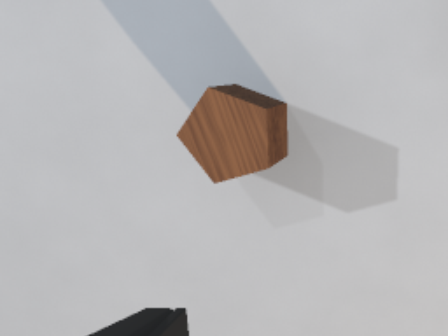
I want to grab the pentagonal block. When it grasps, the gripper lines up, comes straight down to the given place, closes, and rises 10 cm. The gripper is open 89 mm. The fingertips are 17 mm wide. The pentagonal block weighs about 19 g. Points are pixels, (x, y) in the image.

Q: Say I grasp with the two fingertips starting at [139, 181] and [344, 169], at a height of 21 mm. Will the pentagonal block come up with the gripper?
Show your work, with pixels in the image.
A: Way in: clear.
The fingers overlap it by 11 mm from their tips.
Width at the pads: 27 mm
Once gripped, the pads press on it about 20° from head-on.
Weight: about 19 g
Center of mass: [240, 132], 14 mm horizontally from the middle of where it's gripped
The pads can hold that.
Answer: Yes.
